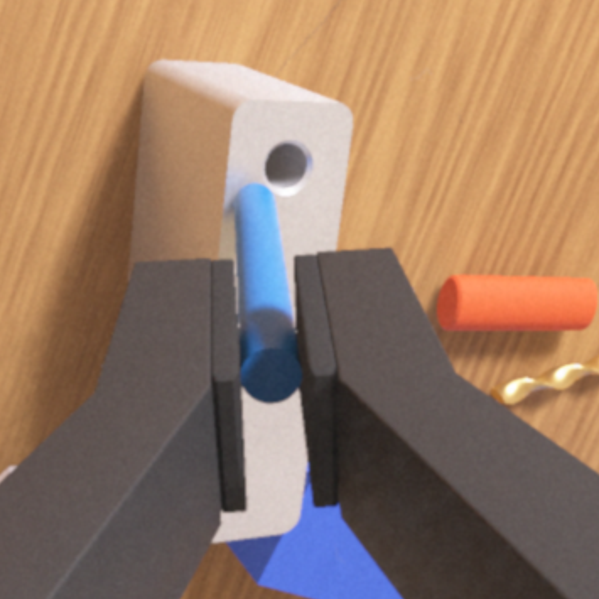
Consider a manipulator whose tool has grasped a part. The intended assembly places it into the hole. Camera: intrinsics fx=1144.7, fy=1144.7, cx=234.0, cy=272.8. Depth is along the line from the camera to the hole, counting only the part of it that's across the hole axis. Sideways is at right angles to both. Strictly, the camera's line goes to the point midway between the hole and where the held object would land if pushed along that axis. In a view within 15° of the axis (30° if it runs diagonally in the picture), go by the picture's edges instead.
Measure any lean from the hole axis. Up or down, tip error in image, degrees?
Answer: Up 12.5°
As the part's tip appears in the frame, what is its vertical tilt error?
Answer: Tip tilted up
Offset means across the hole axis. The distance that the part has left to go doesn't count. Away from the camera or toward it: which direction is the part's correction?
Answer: Away from the camera.
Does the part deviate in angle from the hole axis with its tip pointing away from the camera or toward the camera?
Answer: Away
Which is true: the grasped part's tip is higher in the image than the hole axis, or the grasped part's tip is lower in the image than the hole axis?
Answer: Lower
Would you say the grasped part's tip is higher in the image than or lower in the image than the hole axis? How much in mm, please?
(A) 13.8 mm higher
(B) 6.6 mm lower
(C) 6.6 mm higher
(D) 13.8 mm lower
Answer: B
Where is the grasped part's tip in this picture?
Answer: [254, 203]
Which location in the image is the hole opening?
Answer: [287, 167]
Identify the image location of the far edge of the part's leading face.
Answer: [271, 214]
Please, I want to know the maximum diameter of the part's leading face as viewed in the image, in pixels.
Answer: 41
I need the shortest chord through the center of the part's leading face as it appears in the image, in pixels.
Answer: 39
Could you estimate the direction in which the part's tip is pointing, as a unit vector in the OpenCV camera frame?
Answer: [-0.01, -0.35, 0.94]
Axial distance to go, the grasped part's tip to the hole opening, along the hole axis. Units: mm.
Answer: 1.2 mm
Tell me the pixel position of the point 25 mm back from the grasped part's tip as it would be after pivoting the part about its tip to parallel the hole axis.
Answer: [340, 256]
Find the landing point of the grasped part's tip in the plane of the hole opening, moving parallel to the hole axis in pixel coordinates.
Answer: [251, 200]
